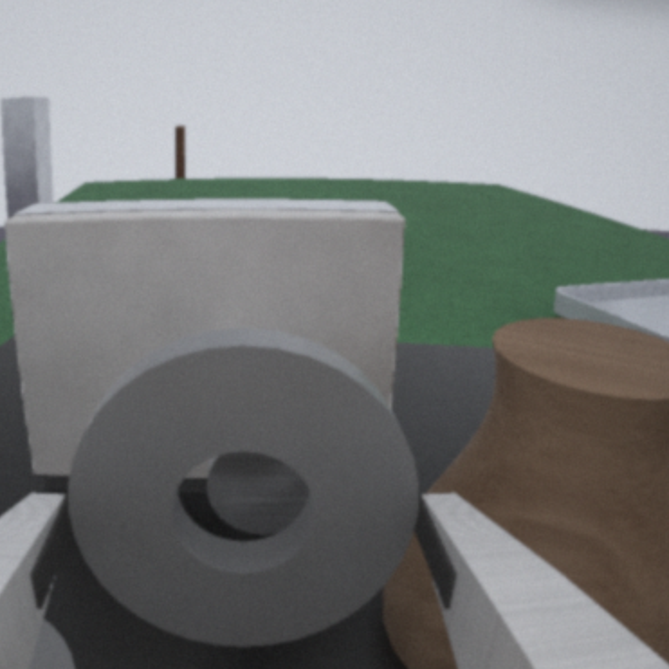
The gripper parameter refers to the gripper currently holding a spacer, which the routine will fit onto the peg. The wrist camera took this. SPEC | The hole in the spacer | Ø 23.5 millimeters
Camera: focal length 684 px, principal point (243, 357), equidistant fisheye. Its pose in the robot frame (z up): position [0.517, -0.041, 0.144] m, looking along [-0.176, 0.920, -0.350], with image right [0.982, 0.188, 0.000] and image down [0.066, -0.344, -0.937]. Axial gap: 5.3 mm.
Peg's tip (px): (265, 487)
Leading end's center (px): (243, 486)
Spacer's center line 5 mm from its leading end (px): (243, 500)
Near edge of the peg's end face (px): (264, 435)
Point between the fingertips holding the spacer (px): (243, 512)
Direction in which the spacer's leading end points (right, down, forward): [0.00, -0.32, 0.95]
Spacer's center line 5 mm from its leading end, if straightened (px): (243, 501)
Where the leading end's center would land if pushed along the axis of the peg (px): (243, 471)

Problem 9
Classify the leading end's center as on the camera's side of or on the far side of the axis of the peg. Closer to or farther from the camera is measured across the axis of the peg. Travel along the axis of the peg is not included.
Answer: Camera's side

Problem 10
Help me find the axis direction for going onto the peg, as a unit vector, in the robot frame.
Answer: [-0.19, 0.98, 0.00]

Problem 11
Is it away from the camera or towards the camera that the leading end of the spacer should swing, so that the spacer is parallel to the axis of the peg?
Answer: Towards

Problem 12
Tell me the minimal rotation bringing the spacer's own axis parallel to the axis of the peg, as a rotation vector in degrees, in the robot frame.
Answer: [2, 0, 0]

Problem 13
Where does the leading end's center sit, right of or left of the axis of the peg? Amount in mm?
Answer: Left, 4 mm

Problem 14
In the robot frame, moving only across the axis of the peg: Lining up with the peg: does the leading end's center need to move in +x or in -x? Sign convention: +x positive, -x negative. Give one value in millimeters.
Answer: 4

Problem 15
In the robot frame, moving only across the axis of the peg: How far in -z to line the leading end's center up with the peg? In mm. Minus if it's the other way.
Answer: 3
